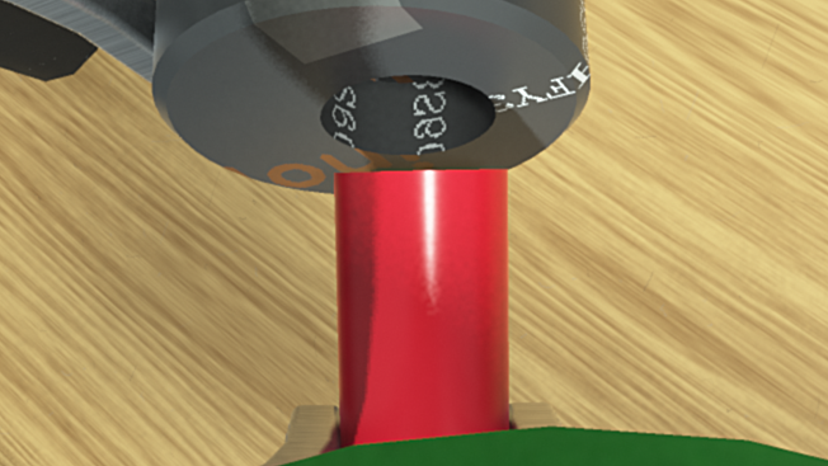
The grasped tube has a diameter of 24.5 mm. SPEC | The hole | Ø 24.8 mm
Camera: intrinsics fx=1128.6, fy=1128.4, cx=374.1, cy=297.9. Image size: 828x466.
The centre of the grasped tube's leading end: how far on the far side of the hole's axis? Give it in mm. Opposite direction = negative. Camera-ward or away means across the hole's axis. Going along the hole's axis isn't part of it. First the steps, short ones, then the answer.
Tip at [420, 171], hole at [408, 118]
Gap along the axis ≈ 7.1 mm
Pushed straight in, it lands at [419, 125]
Its miss has a component of 7.7 px farther from the camera
Scale that way ≈ 3.17 px/mm
Offset = 7.7 / 3.17 = 2.4 mm
Answer: 2.4
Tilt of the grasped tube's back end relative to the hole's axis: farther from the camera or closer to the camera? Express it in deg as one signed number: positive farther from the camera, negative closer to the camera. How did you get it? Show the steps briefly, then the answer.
If it were straight, the grasped tube would be seen about 66° from end-on
It's seen about 90° from end-on
Its back end leans 90 - 66 = 24° farther from the camera, so its tip points closer to the camera
Answer: 24
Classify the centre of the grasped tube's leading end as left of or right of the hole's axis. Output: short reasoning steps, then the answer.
Tip at [420, 171], hole at [408, 118]
Gap along the axis ≈ 7.1 mm
Pushed straight in, it lands at [419, 125]
Its miss has a component of 11.2 px right
Scale that way ≈ 7.05 px/mm
Offset = 11.2 / 7.05 = 1.6 mm
Answer: Right
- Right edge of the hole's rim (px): [496, 115]
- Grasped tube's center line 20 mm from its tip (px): [422, 311]
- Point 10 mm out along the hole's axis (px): [409, 183]
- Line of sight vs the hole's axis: 63 degrees
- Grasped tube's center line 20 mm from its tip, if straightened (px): [424, 306]
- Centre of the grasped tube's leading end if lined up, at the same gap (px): [409, 164]
